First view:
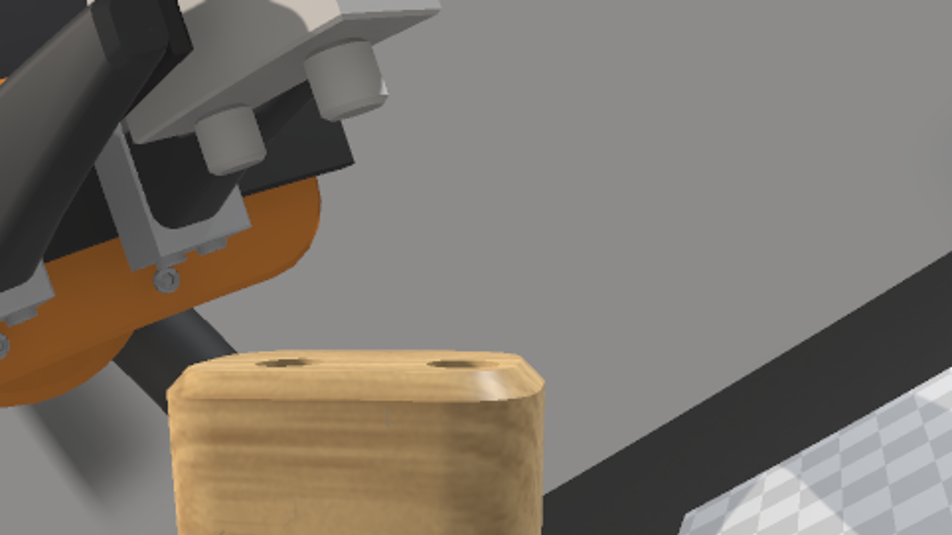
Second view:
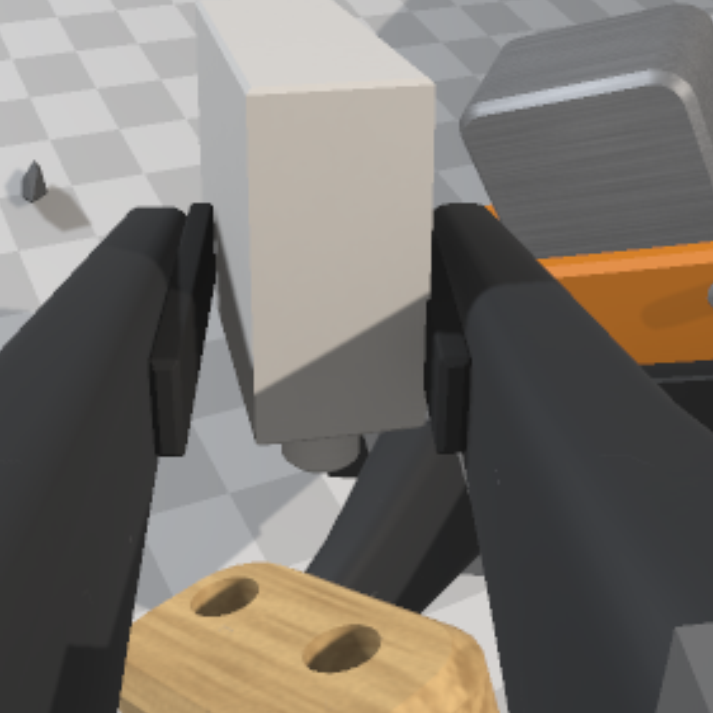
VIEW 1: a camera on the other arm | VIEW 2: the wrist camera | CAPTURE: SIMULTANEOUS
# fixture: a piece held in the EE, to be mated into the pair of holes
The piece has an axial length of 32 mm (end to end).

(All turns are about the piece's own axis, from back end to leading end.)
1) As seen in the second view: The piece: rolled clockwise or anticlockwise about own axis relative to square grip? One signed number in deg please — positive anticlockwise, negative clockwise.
11

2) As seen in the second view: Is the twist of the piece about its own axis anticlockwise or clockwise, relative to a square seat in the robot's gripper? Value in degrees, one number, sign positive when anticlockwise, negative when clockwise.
11

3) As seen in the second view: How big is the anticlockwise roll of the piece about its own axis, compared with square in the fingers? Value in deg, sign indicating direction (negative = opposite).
11
